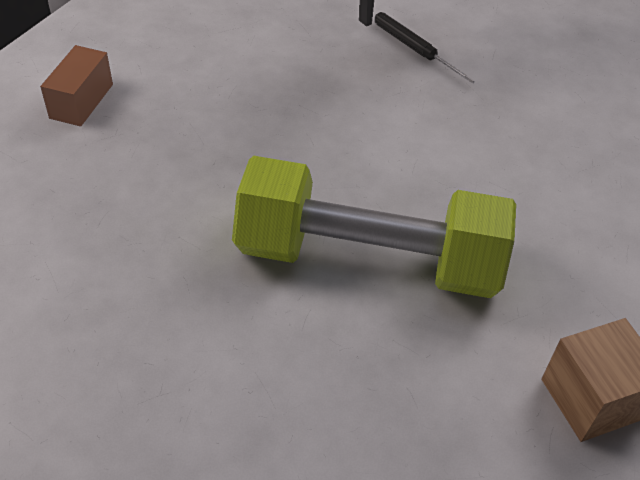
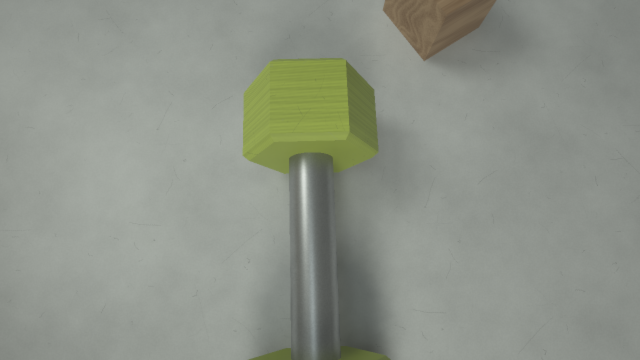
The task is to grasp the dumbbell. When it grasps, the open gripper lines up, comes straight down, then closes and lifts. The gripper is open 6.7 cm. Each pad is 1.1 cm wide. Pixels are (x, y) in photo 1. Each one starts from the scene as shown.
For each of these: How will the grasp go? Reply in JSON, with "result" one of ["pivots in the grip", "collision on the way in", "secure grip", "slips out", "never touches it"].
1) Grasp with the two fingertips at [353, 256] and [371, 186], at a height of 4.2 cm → {"result": "slips out"}
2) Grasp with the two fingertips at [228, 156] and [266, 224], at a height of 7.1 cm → {"result": "never touches it"}
